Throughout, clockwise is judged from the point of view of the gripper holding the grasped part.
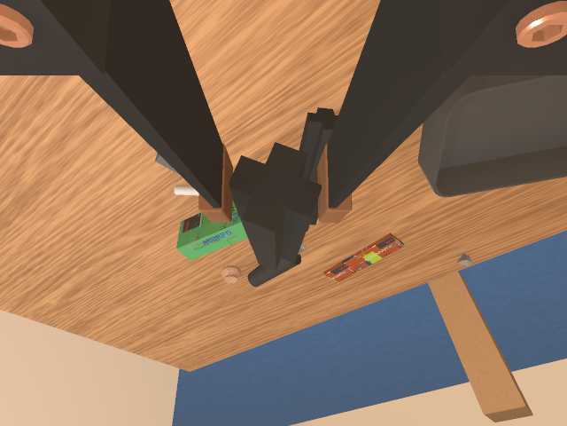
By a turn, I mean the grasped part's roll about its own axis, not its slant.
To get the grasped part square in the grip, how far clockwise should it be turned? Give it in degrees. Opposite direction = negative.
-22
